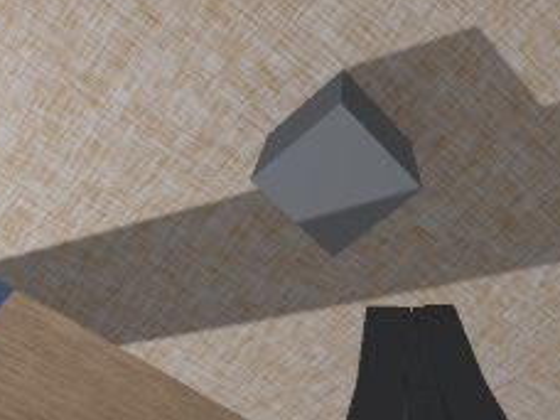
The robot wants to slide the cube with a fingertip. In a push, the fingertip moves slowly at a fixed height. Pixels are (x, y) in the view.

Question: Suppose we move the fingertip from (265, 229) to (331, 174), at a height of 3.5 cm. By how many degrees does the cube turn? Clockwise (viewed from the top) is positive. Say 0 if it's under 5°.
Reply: 0
